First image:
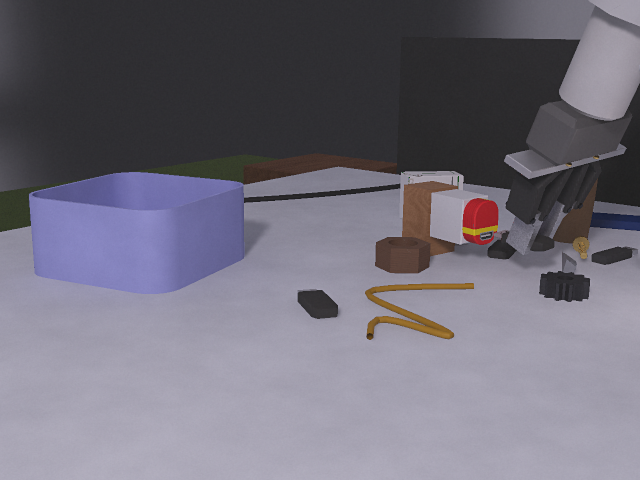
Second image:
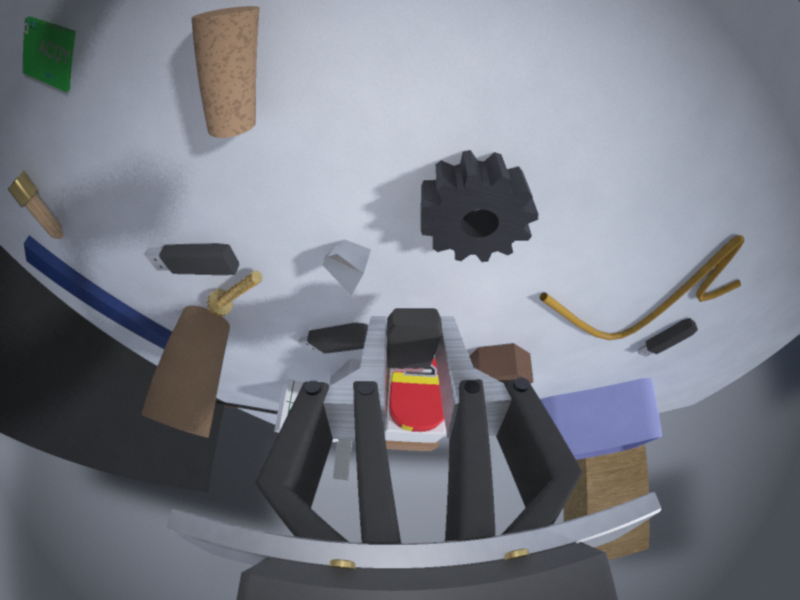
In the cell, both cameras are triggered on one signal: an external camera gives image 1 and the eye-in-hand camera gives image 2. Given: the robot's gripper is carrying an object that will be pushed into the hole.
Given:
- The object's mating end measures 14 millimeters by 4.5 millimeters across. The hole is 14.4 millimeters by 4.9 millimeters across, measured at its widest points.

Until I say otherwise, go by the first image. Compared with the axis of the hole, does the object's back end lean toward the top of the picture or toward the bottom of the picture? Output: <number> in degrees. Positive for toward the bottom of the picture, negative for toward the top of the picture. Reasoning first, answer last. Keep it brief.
Tip at (499, 233)
30 mm back along its center line: (529, 241)
If it were straight, that would be at (529, 241)
The difference has a component of 0.3 px toward the top of the picture
At about 1.28 px/mm, that's 0.3 / 1.28 = 0.2 mm
Its back end leans asin(0.2 / 30) = 0° that way
So: 0

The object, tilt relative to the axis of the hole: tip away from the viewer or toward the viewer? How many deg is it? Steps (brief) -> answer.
If it were straight, the object would be seen about 51° from end-on
It's seen about 52° from end-on
Its back end leans 52 - 51 = 1° away from the viewer, so its tip points toward the viewer
So: toward, 1°

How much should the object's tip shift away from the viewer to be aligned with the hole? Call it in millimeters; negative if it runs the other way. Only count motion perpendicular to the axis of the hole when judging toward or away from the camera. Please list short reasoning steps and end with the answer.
The first image: tip at (499, 233), hole at (486, 235)
The second image: tip at (407, 367), hole at (420, 369)
Let g be the gap along the axis, d the offset away from the first image's camera, and s the offset downward in the first image
s ≈ -4.0 mm
In the first image it looks 9.7 mm out along the axis: 0.77 g + 0.63 d = 9.7
In the second image it looks -5.9 mm across the axis (right is positive): -1.0 d + 0.04 s = -5.9
Solving: g = 7.9 mm, d = 5.7 mm
So: -5.7

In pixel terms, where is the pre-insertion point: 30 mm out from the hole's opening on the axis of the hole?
(515, 243)

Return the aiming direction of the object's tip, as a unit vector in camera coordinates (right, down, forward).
[-0.62, -0.20, 0.76]

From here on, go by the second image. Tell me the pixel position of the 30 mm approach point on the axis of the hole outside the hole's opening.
(428, 344)

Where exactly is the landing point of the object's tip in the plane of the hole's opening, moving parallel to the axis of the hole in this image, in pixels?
(406, 372)

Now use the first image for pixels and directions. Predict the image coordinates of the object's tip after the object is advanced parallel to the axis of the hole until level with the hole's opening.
(492, 232)

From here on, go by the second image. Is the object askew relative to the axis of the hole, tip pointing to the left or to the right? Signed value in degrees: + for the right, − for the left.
1

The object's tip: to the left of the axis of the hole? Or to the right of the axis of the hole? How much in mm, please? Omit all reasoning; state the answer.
left, 6.1 mm

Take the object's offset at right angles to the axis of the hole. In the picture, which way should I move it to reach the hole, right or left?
right
